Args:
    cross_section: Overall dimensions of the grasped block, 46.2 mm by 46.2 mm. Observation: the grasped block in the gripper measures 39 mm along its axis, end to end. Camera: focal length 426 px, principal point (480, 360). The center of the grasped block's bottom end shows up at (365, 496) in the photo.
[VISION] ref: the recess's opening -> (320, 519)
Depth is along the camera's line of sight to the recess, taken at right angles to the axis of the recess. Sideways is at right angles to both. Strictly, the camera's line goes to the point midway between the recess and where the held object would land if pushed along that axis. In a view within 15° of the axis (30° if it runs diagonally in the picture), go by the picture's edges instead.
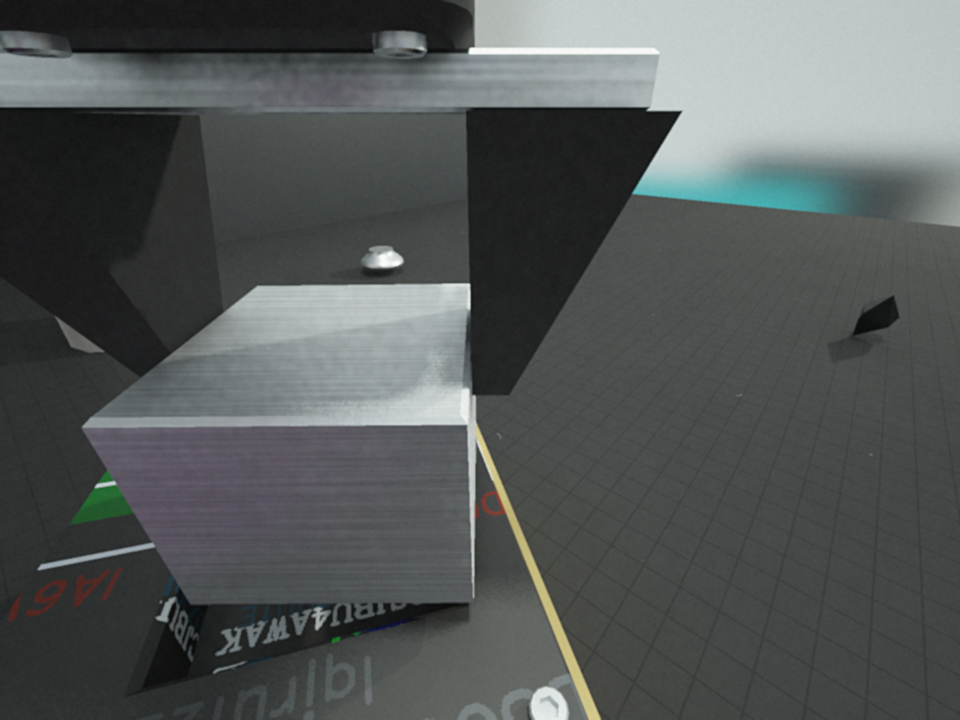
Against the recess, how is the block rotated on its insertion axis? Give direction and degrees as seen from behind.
Clockwise 15°

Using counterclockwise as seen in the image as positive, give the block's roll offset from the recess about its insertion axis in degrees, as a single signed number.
-15

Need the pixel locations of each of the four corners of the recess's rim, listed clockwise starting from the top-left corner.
(221, 462), (420, 429), (459, 600), (138, 683)

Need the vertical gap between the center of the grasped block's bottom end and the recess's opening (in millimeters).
5

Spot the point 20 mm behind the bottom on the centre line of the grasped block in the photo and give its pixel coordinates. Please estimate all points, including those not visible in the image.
(349, 421)

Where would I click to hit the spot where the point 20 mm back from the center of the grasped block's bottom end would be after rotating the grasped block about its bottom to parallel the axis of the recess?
(351, 420)

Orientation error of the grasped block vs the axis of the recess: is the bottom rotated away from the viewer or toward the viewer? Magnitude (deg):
1° away

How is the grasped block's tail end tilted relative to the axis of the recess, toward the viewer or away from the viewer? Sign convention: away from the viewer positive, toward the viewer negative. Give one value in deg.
-1

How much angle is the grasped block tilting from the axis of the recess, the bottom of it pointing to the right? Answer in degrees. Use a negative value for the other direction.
+1

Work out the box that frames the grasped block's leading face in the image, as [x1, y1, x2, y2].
[200, 427, 472, 602]

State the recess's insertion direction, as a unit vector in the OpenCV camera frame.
[0.00, 0.87, 0.49]

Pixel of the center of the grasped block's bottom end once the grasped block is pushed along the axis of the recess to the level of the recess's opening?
(368, 511)

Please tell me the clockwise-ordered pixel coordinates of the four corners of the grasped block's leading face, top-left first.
(298, 429), (472, 427), (468, 600), (200, 602)

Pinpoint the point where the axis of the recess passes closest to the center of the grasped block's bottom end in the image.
(316, 504)

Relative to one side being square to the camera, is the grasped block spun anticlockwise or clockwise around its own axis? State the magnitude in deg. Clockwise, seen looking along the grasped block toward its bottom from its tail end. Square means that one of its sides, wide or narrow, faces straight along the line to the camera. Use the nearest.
22° clockwise

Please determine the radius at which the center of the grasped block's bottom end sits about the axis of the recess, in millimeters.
10
